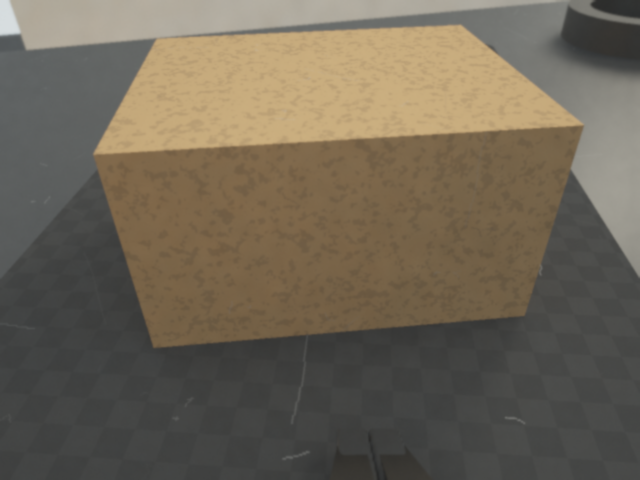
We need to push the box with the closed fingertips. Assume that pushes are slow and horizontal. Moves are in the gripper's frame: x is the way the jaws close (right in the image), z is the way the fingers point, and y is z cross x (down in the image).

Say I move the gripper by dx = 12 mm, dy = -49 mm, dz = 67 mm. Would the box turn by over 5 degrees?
Yes

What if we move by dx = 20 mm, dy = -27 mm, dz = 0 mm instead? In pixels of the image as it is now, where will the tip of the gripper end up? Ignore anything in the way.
(445, 335)
